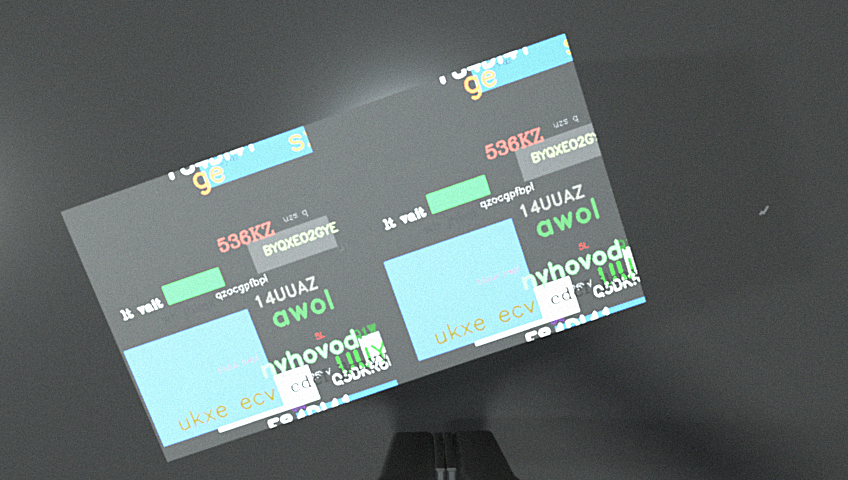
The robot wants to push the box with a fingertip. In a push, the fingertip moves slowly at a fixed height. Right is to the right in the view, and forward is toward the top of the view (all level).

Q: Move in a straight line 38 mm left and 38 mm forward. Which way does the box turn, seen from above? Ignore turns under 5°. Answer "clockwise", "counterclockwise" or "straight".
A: clockwise
